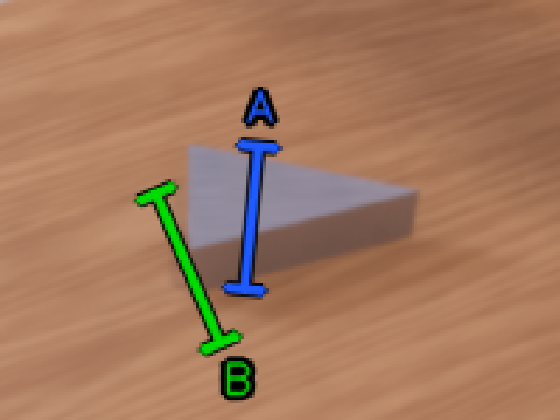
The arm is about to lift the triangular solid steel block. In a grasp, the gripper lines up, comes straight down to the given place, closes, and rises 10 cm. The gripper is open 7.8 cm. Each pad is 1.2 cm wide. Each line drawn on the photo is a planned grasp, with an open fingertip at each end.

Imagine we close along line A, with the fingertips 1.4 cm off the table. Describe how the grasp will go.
It's held firmly, and lifts cleanly.
